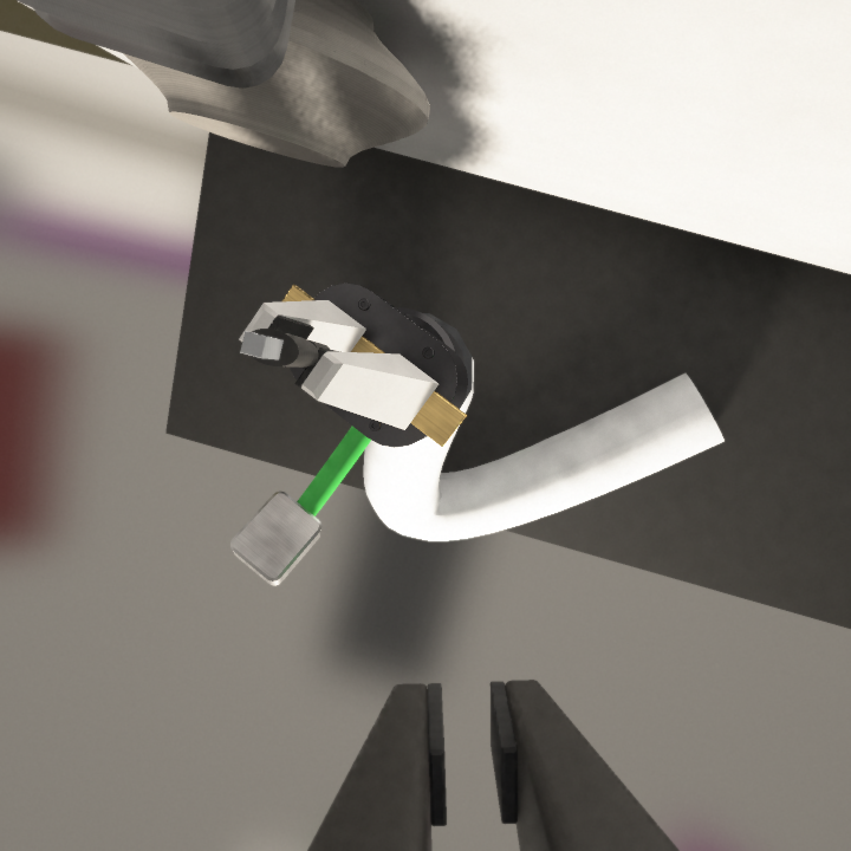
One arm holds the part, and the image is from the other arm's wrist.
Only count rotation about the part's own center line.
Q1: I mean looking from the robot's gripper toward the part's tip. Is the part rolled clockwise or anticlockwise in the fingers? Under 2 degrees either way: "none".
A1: Clockwise
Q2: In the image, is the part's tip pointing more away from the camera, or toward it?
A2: Toward
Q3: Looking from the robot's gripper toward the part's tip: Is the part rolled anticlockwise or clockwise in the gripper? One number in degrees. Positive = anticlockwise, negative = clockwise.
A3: -22.2
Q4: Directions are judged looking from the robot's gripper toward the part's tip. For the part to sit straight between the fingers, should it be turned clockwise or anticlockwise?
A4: Anticlockwise
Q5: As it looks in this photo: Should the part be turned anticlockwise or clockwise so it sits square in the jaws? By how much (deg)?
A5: Clockwise, 22.2 degrees
